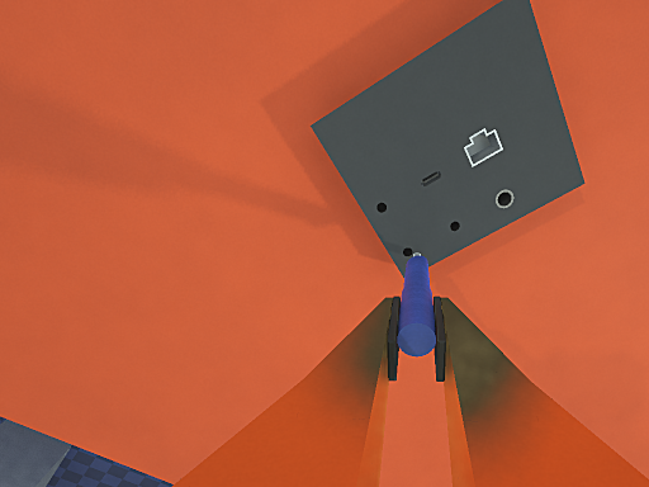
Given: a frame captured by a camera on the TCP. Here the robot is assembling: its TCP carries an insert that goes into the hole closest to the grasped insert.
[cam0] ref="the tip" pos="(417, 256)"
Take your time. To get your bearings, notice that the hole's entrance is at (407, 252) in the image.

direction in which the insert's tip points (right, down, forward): [0.04, -0.43, 0.90]
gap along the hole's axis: 2.0 mm
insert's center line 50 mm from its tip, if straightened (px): (432, 312)
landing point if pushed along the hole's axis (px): (416, 254)
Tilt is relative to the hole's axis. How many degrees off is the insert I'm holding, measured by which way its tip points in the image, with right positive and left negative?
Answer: 5°
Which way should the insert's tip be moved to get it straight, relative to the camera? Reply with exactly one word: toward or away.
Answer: toward
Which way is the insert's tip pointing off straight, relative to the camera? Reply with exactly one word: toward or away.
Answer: away
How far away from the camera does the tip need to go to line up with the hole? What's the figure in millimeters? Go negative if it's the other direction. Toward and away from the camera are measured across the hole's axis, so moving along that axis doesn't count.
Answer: -2.1
